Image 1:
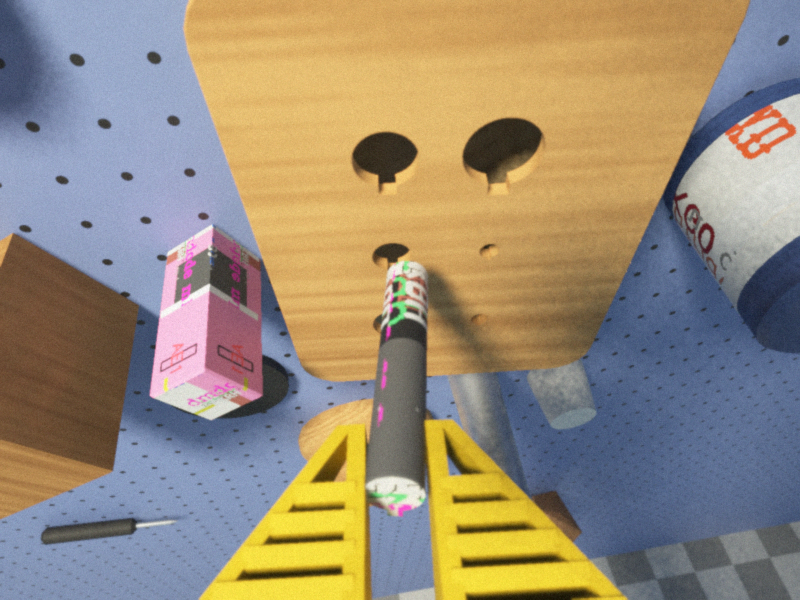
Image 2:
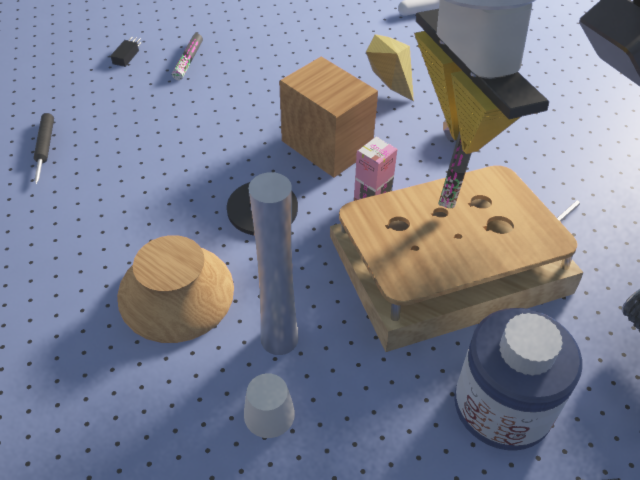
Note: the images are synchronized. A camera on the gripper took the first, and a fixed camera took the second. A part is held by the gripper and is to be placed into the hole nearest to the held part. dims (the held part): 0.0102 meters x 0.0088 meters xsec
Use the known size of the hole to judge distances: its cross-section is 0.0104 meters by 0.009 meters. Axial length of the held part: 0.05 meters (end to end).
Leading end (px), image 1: x=407, y=277
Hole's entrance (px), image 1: x=392, y=256
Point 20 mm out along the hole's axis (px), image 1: x=396, y=330
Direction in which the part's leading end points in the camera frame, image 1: [0.05, -0.64, 0.77]
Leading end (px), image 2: x=447, y=204
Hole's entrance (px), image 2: x=440, y=212
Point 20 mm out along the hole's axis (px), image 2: x=443, y=185
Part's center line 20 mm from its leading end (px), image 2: x=456, y=174
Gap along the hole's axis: 8.0 mm
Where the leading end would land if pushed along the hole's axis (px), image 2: x=446, y=214
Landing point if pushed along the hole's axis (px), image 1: x=405, y=249

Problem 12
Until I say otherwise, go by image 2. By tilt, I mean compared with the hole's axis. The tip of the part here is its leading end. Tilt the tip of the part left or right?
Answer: Right

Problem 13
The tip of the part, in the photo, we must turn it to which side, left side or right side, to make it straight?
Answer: right

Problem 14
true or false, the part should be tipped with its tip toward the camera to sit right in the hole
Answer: false

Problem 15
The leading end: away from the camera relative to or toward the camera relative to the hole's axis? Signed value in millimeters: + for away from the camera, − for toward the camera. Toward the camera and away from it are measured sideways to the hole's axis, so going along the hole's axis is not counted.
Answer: -1.5

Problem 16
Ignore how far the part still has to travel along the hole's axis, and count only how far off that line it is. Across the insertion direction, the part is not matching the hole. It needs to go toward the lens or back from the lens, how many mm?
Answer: Back from the lens, 1.5 mm.

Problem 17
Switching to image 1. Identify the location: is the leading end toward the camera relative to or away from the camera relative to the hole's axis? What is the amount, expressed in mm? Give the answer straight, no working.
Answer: 2.0 mm toward

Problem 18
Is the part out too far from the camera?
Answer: No
